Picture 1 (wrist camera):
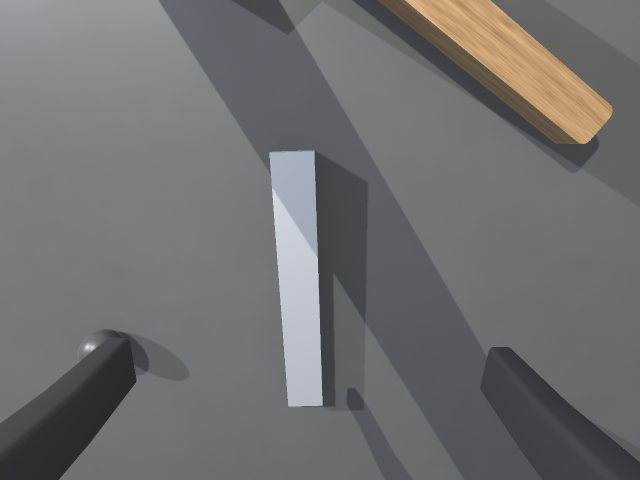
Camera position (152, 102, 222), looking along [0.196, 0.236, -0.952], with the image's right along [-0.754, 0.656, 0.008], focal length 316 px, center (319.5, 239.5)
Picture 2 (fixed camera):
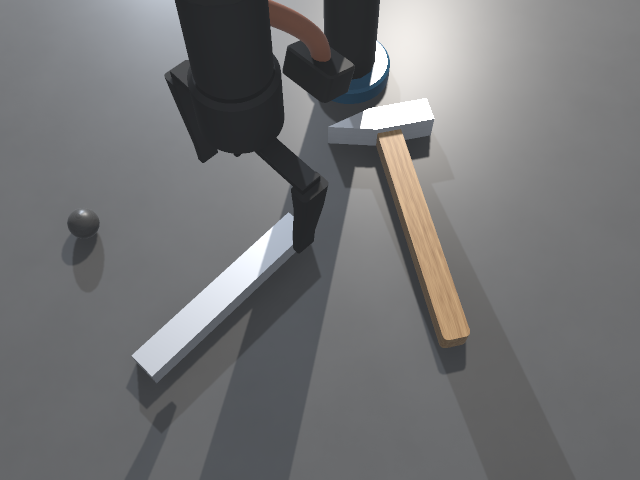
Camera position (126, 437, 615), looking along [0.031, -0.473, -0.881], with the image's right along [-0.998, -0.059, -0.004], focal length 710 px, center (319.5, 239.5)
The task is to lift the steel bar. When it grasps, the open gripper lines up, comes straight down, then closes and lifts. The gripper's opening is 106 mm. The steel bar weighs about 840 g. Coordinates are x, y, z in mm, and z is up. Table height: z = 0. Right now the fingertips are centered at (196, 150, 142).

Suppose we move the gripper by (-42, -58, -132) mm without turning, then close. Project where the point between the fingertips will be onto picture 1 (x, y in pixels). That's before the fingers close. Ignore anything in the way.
(304, 128)

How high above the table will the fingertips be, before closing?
11 mm

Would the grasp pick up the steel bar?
No.

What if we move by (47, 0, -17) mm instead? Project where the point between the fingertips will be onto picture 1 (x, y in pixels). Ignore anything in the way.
(219, 402)
